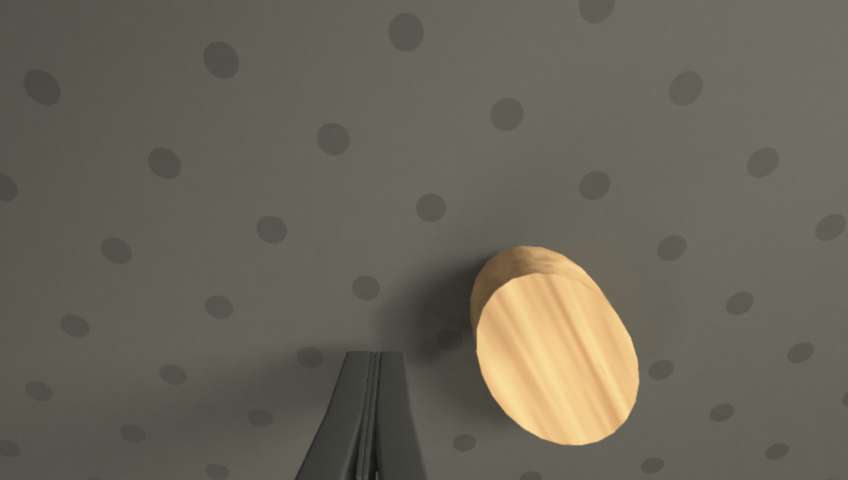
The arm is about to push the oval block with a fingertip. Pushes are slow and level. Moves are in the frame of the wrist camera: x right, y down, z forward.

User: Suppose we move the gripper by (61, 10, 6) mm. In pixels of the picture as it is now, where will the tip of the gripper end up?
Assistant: (592, 407)

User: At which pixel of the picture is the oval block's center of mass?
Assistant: (552, 349)

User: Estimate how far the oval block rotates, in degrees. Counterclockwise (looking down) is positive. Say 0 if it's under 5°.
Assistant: 43

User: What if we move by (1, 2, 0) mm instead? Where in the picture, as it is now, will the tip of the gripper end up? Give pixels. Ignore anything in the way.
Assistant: (378, 387)

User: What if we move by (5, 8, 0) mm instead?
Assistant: (393, 408)

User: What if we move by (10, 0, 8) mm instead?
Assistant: (414, 370)
